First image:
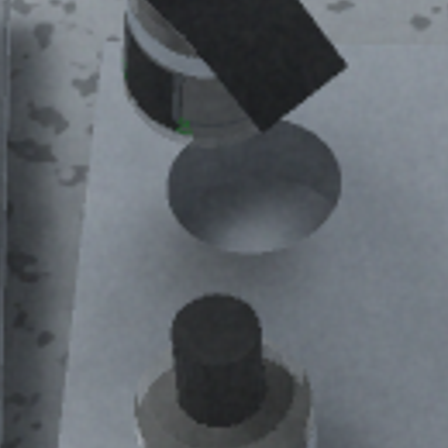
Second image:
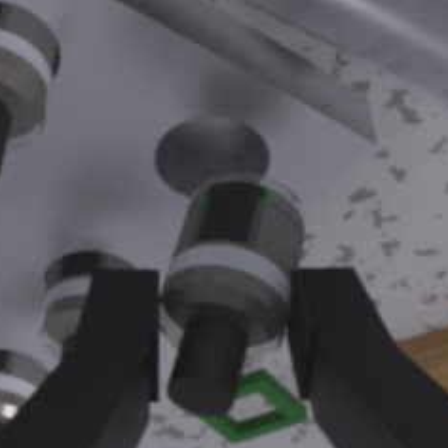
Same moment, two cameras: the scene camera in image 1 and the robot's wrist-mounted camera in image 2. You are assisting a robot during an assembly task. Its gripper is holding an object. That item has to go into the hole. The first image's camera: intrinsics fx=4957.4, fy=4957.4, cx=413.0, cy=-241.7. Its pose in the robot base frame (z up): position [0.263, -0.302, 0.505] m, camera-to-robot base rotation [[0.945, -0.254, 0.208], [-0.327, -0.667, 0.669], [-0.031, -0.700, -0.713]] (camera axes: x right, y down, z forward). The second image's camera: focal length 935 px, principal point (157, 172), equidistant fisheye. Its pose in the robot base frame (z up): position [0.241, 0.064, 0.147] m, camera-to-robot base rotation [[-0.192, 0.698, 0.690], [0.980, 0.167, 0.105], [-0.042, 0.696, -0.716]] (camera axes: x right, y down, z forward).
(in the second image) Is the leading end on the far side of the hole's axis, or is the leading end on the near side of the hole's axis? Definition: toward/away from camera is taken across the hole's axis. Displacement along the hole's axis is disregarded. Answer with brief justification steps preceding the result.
The second image: leading end at (250, 207), hole at (212, 160)
The first image: leading end at (206, 82), hole at (254, 184)
Let g be the gap along the axis, d the offset away from the second image's camera, and s the offset to the right in the second image
s ≈ 7.0 mm
In the second image it looks 8.6 mm out along the axis: 0.69 g + 0.73 d - 0.02 s = 8.6
In the first image it looks -5.0 mm across the axis (right is positive): 0.87 d - 0.49 s = -5.0
Solving: g = 14.6 mm, d = -1.8 mm
Answer: Near side

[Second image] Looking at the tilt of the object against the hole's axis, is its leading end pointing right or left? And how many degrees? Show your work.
Leading end at (250, 207)
30 mm back along its center line: (215, 338)
If it were straight, that would be at (254, 343)
The difference has a component of 39.0 px left
At about 6.25 px/mm, that's 39.0 / 6.25 = 6.2 mm
Its tail end leans asin(6.2 / 30) = 12° that way, so its leading end points right
Answer: Right, 12°
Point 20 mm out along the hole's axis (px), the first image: (245, 82)
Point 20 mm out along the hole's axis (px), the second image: (212, 237)
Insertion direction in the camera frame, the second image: [0.04, -0.70, 0.72]
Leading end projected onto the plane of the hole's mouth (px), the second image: (248, 152)
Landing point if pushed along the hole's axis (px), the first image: (213, 156)
